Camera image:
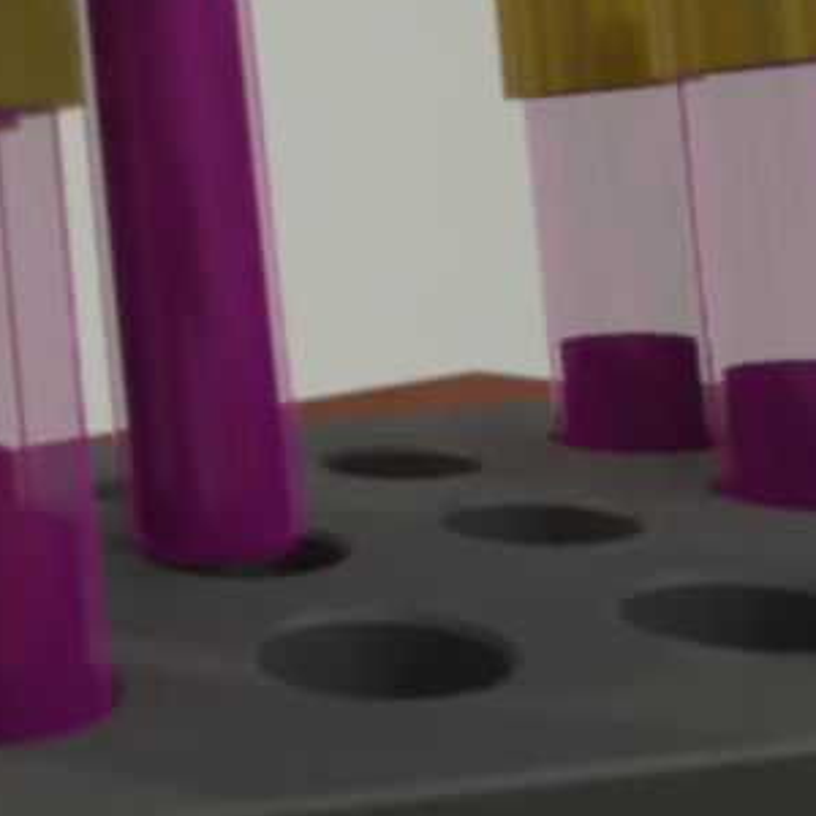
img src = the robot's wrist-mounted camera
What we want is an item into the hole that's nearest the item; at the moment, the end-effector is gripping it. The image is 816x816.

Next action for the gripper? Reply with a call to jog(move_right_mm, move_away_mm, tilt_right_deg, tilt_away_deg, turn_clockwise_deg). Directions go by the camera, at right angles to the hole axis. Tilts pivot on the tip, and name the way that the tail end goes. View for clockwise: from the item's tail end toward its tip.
jog(2.1, 0.3, 1, -3, 0)
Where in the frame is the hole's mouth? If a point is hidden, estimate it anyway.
(246, 548)
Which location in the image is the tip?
(215, 544)
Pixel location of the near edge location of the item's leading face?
(216, 564)
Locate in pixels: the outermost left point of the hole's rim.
(152, 551)
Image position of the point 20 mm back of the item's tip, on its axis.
(186, 262)
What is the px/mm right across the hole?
14.6
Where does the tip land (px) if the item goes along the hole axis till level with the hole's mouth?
(216, 550)
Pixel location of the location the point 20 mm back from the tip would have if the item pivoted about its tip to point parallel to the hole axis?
(189, 263)
